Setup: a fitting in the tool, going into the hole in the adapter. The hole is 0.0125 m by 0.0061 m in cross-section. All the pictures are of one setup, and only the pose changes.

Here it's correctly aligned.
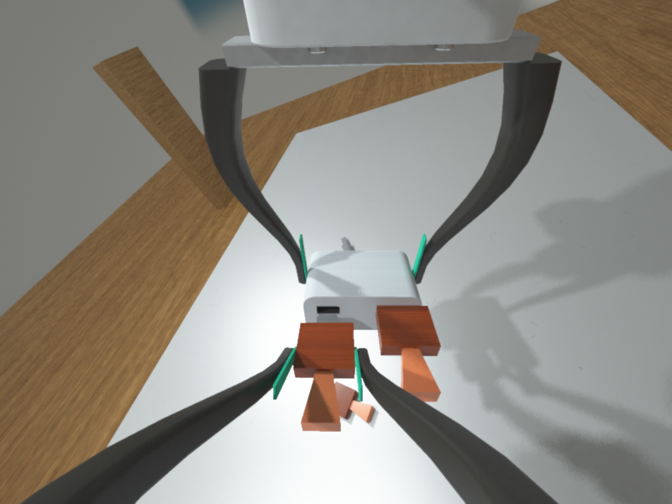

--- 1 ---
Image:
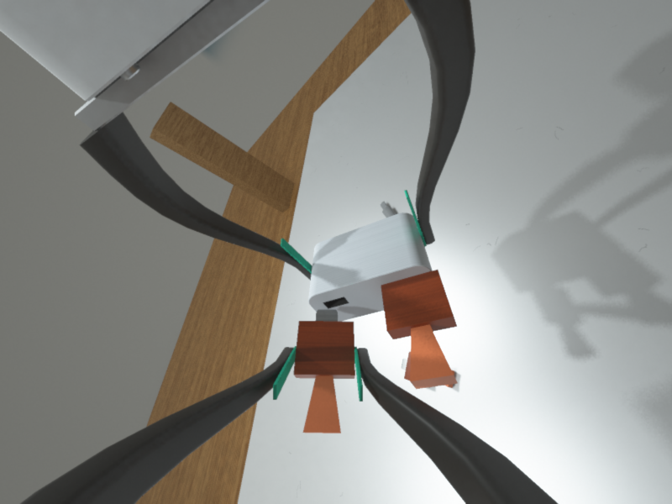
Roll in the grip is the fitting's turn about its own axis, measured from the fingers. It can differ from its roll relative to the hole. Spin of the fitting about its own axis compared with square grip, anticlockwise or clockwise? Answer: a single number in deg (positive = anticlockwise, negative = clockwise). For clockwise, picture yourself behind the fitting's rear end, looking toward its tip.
0.0
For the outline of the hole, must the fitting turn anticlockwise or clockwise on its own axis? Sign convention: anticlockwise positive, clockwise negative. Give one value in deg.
25.4
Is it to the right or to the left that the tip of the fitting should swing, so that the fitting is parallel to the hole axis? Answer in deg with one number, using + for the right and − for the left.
0.5
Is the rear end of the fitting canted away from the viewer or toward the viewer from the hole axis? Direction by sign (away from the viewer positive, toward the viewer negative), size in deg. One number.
10.2
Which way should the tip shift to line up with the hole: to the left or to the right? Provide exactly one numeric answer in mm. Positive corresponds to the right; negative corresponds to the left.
4.3
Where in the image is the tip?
(327, 310)
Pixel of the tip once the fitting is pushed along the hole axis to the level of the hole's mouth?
(327, 304)

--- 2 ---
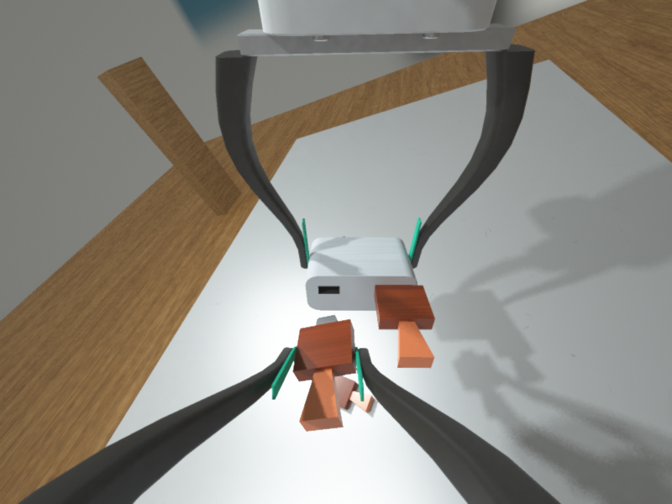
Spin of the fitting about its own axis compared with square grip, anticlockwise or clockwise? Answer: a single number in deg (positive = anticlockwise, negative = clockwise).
14.9
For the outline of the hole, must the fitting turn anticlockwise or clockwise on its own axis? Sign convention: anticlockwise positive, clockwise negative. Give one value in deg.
-14.9
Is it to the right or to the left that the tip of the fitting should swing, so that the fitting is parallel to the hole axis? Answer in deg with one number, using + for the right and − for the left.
0.1
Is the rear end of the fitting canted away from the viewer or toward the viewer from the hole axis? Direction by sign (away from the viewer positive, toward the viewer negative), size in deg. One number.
-2.6
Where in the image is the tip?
(327, 318)
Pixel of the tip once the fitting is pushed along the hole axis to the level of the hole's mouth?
(328, 295)

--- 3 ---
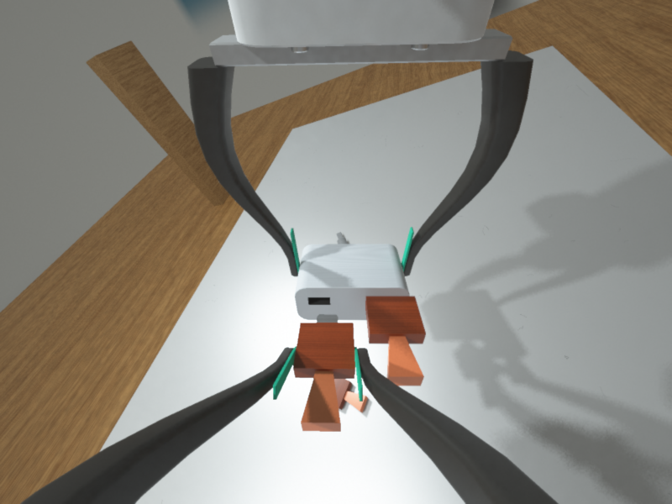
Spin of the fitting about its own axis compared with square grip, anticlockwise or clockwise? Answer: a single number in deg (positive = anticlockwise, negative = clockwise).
0.0
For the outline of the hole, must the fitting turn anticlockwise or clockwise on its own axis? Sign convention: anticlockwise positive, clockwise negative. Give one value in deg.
0.0
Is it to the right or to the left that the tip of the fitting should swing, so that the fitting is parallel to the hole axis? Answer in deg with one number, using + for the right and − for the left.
-0.5
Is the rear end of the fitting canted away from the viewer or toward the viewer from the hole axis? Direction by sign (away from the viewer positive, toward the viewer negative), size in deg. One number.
-0.8
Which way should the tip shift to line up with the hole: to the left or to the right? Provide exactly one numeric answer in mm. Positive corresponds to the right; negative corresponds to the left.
-5.3
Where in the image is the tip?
(327, 316)
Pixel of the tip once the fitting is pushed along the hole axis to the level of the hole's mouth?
(328, 301)

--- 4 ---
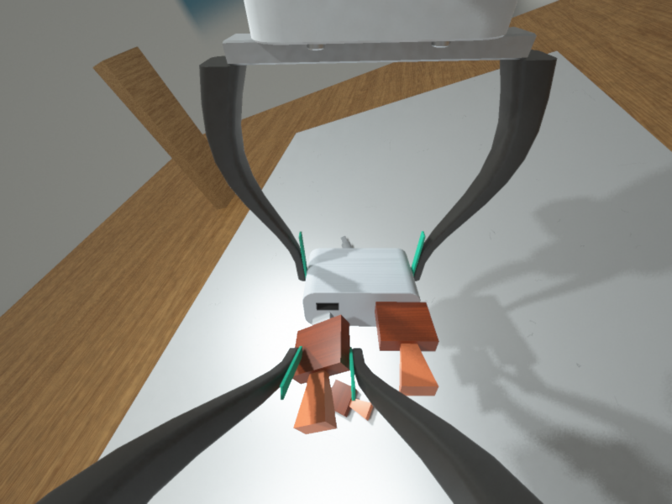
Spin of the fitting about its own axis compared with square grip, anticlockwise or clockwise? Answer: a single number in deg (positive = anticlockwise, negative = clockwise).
31.4
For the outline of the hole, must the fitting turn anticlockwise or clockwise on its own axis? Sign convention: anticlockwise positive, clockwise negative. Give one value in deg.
-31.4
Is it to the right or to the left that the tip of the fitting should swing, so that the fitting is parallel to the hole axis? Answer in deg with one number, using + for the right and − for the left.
-0.2
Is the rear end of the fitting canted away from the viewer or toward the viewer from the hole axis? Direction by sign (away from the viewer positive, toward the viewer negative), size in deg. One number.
2.2
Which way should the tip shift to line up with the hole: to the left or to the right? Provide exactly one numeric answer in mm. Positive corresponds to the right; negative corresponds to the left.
1.6
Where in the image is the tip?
(323, 315)
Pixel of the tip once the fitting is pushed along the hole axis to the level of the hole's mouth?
(324, 306)

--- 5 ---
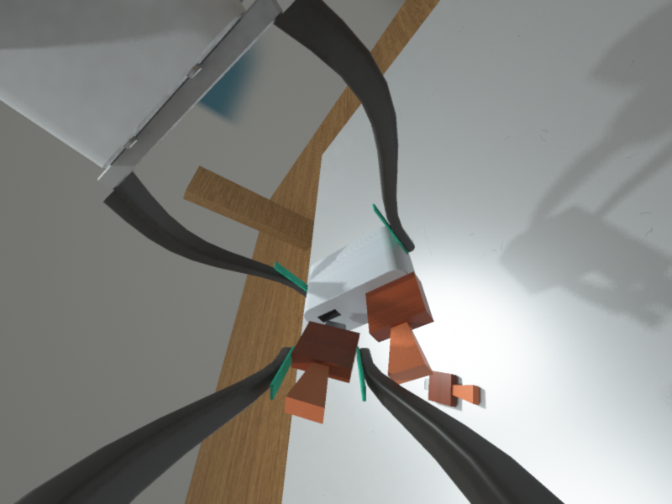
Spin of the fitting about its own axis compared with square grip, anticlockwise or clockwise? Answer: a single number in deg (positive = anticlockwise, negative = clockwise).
-6.9
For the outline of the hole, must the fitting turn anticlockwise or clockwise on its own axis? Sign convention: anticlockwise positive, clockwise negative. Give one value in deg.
39.4
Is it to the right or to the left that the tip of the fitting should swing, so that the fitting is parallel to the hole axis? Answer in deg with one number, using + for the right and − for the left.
-12.5
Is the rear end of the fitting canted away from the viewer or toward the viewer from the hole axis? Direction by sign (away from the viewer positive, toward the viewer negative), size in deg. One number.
-16.4
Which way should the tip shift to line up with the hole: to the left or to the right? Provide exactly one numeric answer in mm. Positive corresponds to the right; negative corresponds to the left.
-4.3
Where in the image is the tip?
(336, 325)
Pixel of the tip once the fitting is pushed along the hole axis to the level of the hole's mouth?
(336, 317)
